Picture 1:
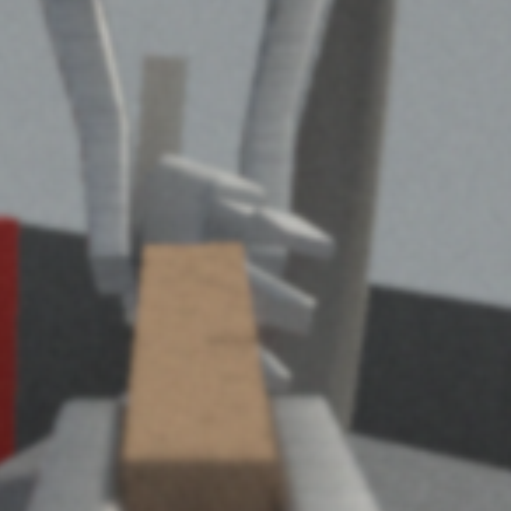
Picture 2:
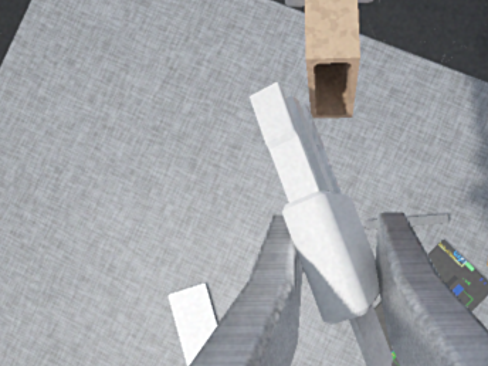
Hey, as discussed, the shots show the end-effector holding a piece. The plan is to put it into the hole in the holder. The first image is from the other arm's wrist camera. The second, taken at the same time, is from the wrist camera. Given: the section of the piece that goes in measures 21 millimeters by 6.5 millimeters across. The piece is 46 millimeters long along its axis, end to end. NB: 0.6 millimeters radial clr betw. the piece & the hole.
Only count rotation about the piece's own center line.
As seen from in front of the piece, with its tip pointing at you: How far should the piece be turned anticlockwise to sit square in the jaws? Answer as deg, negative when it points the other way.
17
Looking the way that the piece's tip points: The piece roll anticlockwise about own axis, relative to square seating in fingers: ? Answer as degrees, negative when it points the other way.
17
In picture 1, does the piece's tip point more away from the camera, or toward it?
Toward
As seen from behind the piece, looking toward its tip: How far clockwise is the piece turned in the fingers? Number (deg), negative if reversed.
-17
